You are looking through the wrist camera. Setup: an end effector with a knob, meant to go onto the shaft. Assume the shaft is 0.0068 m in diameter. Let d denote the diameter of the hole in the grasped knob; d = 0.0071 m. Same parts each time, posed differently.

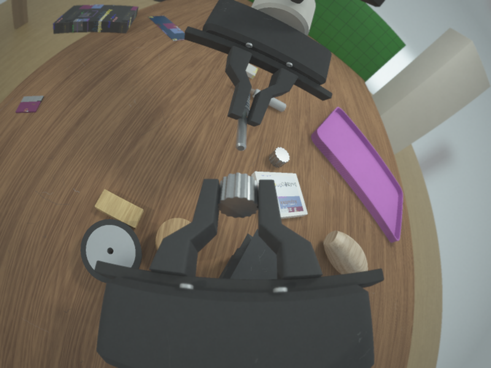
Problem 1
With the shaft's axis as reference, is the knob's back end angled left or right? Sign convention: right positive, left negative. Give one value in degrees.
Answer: 0.0
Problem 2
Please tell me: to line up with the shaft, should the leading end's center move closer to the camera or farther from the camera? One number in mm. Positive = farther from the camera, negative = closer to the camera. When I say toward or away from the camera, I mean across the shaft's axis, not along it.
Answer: 0
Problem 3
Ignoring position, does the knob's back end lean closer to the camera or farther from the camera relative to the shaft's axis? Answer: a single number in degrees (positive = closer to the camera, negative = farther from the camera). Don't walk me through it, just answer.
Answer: 0.0
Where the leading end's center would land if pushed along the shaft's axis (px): [240, 148]

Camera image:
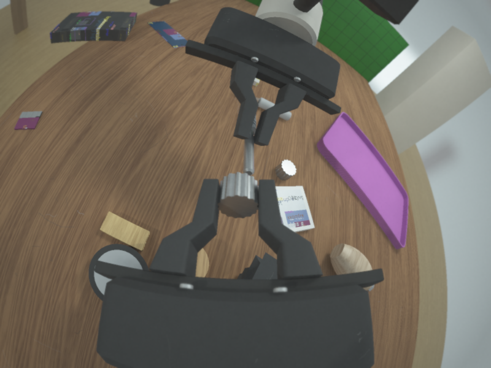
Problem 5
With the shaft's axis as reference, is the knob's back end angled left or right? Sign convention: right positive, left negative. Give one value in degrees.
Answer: 0.0
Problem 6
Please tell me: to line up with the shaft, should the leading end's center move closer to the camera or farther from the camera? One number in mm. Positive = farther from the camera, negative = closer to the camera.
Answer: +7
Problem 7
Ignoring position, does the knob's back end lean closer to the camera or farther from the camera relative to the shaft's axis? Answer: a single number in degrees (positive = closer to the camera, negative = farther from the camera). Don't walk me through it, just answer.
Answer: +2.7
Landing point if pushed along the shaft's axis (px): [240, 165]

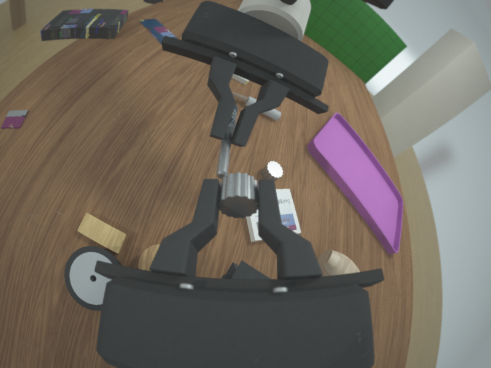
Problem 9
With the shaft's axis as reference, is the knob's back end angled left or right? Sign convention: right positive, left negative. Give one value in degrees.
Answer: +0.9
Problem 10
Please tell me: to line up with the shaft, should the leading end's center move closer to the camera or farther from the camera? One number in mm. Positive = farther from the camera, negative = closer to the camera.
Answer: +2
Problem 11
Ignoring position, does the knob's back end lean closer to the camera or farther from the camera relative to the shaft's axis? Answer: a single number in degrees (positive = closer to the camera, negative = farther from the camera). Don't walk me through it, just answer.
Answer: +2.2
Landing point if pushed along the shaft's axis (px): [239, 175]

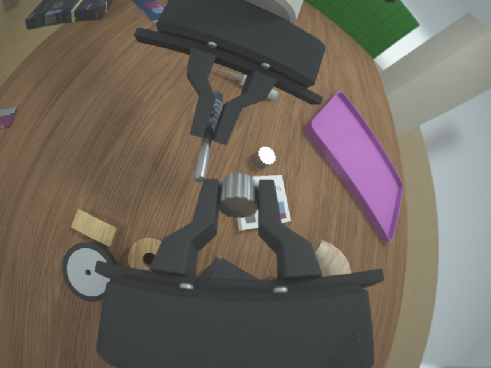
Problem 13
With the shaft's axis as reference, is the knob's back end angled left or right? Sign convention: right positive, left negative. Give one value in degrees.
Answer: -0.2
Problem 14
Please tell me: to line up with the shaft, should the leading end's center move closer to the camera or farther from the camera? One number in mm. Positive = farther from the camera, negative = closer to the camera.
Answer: +4
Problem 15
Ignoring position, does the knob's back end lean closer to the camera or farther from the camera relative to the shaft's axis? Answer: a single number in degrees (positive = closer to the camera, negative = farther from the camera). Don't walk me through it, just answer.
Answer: +9.5
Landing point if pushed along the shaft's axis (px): [239, 181]

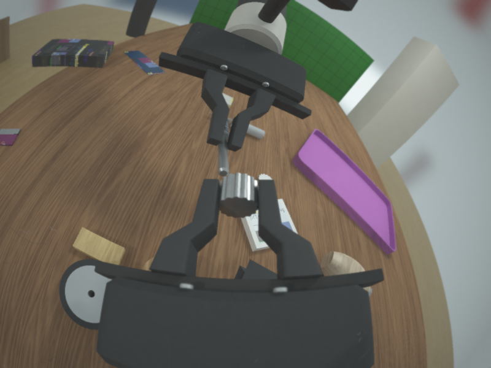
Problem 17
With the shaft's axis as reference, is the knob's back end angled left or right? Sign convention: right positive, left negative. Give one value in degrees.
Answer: -7.4
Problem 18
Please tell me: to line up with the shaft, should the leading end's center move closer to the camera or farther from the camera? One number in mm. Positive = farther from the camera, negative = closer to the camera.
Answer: +2
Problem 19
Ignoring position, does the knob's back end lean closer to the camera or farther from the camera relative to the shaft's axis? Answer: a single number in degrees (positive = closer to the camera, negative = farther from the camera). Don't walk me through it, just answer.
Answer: -9.7
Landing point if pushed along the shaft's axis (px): [237, 170]

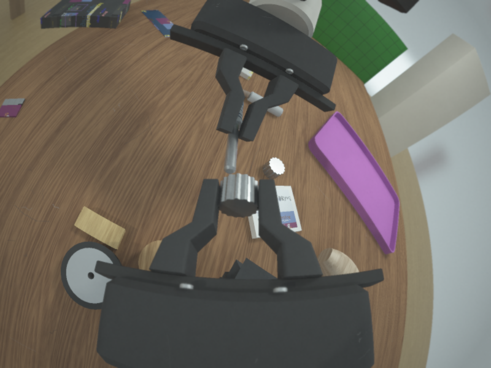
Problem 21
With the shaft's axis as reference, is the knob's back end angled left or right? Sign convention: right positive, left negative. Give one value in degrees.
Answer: -0.1
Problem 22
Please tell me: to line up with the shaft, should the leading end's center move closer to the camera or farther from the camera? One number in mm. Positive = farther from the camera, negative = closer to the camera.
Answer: -2
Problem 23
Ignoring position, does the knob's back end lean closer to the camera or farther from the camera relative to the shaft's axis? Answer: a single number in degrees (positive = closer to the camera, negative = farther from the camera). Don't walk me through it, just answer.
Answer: -2.0
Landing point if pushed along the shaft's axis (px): [239, 174]

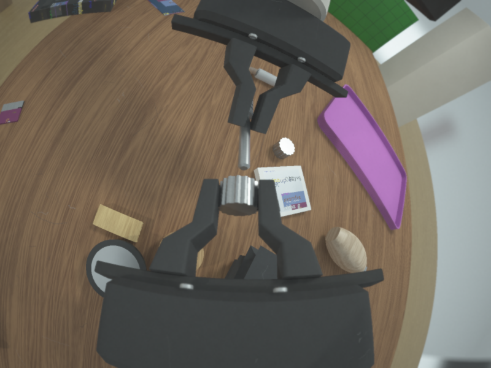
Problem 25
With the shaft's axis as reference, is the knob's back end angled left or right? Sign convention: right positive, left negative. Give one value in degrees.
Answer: -0.5
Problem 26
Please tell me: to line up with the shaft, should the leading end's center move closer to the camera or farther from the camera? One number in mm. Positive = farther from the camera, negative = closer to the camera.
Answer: 0
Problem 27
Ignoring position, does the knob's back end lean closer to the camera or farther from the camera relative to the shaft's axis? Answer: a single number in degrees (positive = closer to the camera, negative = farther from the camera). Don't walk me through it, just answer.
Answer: 0.0
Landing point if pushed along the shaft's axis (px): [239, 168]

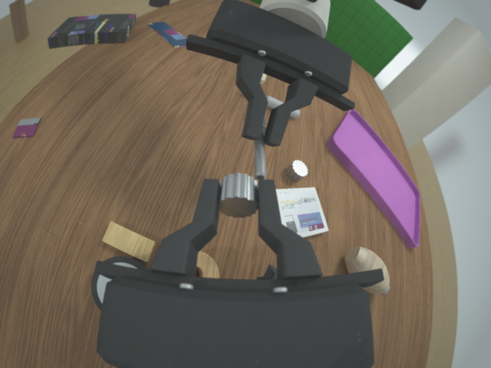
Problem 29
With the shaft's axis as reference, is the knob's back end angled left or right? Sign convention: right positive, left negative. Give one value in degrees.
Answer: 0.0
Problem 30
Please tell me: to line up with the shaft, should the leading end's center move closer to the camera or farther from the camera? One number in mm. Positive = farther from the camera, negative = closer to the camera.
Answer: 0
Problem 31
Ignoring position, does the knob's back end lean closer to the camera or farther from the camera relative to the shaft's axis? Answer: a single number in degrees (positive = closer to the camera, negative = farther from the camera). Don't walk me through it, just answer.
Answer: 0.0
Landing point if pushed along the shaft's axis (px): [239, 177]
